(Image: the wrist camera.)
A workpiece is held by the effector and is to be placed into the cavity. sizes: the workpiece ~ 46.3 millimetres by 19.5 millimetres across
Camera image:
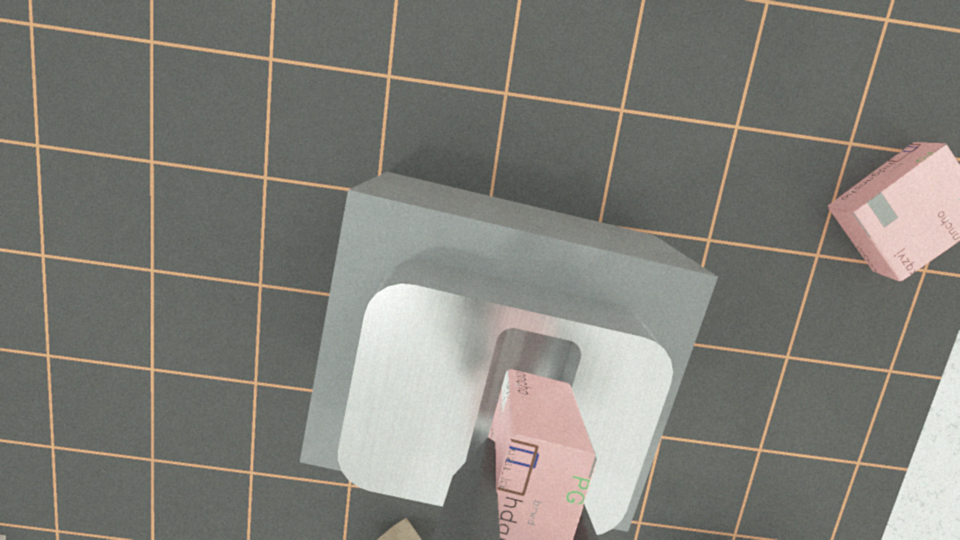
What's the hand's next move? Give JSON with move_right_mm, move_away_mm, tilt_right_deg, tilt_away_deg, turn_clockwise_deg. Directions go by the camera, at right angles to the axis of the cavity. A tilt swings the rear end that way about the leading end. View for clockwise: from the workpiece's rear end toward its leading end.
{"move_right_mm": 1.9, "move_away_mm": -6.2, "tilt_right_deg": 0, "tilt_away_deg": 5, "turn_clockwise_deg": -1}
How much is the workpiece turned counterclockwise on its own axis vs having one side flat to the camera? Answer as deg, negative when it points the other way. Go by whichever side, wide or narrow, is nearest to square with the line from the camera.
-20
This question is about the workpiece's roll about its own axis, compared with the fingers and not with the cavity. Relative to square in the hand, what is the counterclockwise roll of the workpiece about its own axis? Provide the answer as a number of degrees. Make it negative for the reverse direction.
24
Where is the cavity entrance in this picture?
(521, 412)
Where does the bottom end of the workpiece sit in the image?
(519, 448)
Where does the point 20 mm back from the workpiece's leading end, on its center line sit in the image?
(522, 486)
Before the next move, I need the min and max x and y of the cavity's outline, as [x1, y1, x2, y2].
[461, 324, 585, 493]
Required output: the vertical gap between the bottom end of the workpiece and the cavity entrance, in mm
9.7
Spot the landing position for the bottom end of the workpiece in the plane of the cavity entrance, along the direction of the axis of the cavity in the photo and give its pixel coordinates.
(517, 430)
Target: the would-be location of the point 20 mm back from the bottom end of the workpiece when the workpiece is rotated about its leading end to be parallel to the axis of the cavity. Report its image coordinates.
(523, 492)
